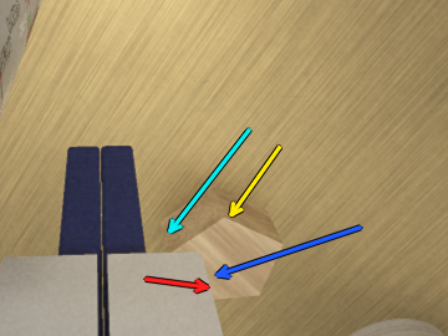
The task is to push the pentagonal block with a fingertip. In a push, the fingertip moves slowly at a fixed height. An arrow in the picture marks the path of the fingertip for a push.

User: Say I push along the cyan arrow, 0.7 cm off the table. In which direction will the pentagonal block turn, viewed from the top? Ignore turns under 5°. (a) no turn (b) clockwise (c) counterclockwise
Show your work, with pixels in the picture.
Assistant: The push goes from (248, 130) to (170, 231).
In the picture, it goes mostly down.
The center of mass is at (219, 246). Projected to the push's height, it's at (216, 239).
The push's line passes left of the center of mass.
Pushing down, left of the center of mass, turns it counterclockwise.
Answer: c
